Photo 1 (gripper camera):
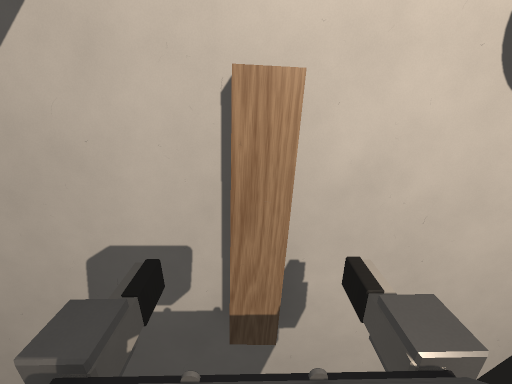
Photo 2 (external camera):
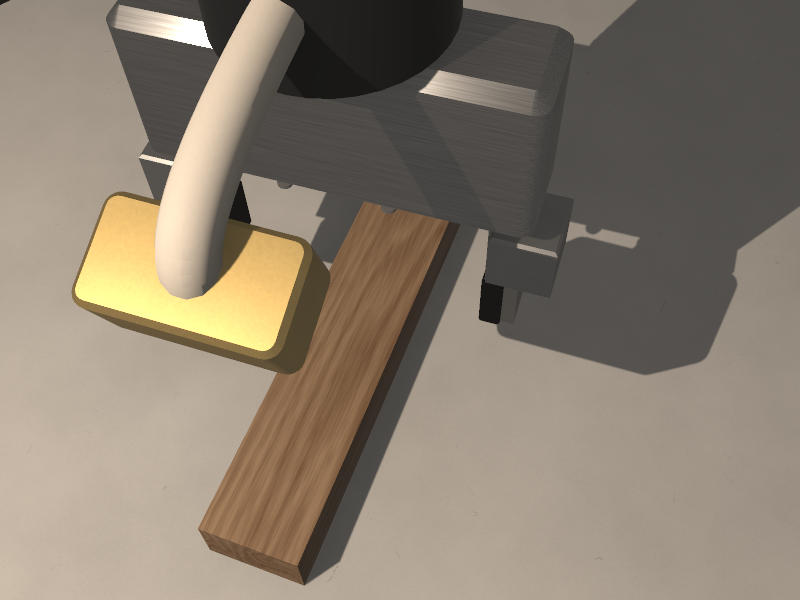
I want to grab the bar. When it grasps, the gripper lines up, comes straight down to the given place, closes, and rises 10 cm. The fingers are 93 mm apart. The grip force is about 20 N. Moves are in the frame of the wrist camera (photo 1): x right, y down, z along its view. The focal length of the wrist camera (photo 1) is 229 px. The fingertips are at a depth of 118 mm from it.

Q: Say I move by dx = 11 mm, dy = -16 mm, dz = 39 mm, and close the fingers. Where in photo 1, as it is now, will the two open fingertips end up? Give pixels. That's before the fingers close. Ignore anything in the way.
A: (202, 229) and (337, 228)

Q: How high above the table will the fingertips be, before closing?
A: 14 mm

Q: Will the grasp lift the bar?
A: Yes.
